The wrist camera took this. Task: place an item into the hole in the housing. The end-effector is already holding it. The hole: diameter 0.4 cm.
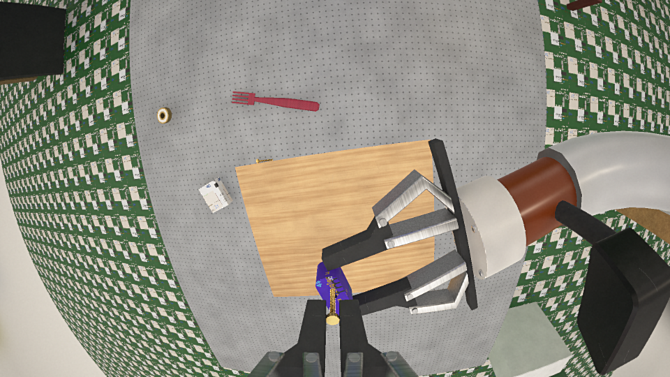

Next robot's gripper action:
Shift the item 1 mm to the right and 8 mm further from the camera. Then guide it straight in.
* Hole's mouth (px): x=334, y=296
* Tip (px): x=332, y=289
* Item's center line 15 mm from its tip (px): x=332, y=306
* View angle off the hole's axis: 40°
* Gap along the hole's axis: 3 mm
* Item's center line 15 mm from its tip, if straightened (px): x=332, y=306
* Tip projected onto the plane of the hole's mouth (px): x=332, y=286
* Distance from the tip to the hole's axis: 8 mm
